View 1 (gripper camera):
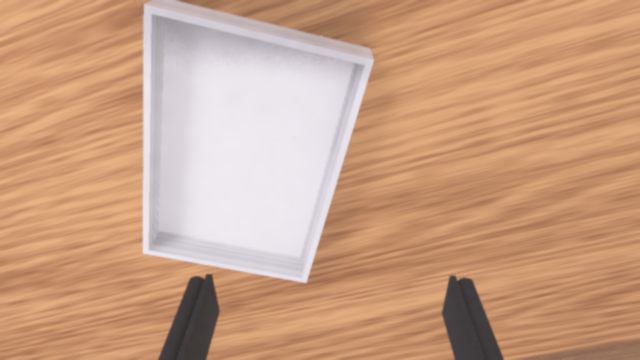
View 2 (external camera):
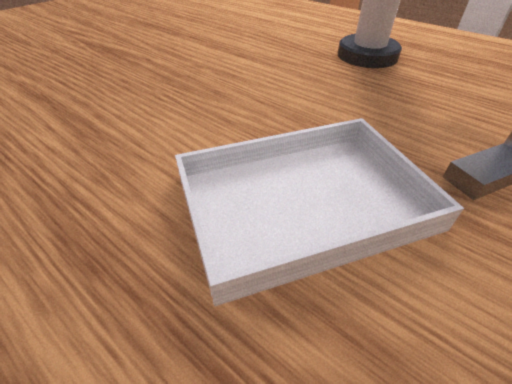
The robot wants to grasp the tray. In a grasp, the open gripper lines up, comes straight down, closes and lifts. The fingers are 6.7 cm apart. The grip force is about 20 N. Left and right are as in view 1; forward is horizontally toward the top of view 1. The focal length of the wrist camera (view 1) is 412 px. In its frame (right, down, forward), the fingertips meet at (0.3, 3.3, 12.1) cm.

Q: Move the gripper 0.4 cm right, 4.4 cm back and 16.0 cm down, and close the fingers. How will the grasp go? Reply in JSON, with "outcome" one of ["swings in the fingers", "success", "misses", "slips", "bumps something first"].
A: {"outcome": "success"}

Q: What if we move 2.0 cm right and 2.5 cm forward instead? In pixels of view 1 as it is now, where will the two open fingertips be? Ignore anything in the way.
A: (281, 225) and (540, 226)

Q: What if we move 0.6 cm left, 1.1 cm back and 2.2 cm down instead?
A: (217, 265) and (407, 266)

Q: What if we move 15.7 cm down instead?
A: (275, 98) and (384, 97)

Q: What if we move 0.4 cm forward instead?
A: (214, 283) and (447, 284)

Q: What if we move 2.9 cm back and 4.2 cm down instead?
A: (249, 263) and (410, 264)

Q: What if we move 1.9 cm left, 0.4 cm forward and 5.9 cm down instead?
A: (203, 176) and (366, 176)

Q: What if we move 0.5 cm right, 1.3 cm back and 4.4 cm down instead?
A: (258, 233) and (426, 233)
